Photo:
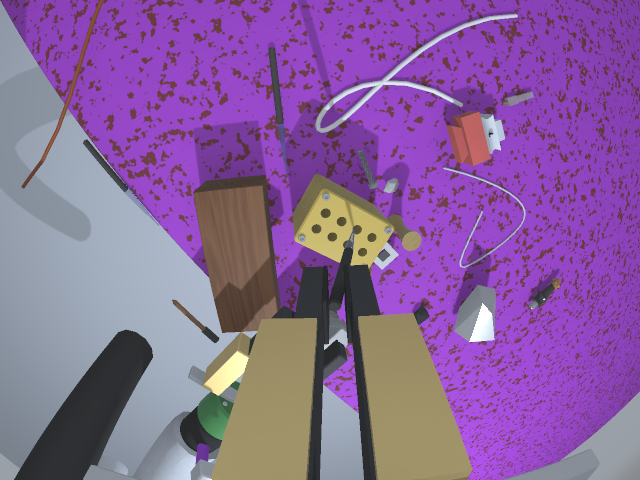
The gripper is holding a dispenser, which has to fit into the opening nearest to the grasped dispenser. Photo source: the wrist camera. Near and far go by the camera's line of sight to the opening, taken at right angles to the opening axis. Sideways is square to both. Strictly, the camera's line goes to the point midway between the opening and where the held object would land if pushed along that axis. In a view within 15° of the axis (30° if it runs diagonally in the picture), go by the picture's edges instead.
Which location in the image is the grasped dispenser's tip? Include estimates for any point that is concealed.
[354, 229]
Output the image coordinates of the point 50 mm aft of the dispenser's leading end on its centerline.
[348, 250]
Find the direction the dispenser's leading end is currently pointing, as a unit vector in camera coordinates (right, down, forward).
[0.17, -0.32, 0.93]
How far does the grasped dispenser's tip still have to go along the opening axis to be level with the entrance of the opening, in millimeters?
0 mm
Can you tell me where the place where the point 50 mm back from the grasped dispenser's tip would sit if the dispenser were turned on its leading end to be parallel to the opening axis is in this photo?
[367, 254]
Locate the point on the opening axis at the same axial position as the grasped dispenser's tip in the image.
[357, 229]
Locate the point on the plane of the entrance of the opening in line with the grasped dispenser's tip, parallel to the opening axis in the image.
[353, 229]
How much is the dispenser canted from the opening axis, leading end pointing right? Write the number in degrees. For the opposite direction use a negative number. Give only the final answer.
+11.7
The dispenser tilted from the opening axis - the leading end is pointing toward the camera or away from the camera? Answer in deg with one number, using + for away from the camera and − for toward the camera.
+10.4
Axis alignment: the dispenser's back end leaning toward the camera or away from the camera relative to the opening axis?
Toward
